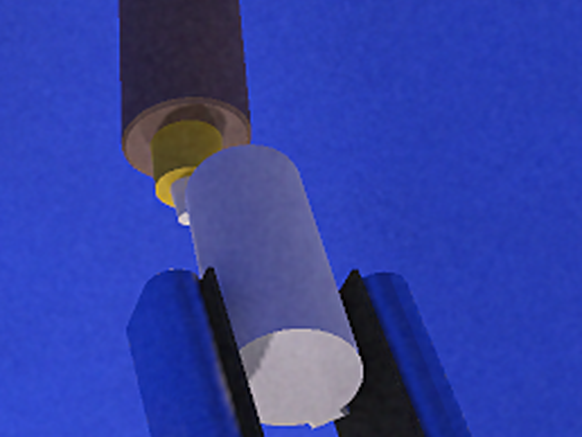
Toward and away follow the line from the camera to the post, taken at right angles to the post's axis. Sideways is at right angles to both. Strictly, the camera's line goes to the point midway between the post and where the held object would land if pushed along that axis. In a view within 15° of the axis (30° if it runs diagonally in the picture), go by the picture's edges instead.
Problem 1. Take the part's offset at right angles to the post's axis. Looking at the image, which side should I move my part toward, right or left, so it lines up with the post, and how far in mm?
Left, 6.6 mm
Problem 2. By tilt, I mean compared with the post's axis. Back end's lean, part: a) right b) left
a
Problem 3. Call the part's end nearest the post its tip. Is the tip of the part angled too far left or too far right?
Too far left
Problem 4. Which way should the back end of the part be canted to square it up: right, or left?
It should be canted left.
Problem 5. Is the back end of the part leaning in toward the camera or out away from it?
toward
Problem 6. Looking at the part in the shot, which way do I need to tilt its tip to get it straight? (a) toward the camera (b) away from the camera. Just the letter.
a
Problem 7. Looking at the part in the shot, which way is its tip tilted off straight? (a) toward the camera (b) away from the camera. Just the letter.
b
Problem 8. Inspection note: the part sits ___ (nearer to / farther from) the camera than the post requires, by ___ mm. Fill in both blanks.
Nearer to, 8.0 mm
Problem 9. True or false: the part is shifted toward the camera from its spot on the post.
True
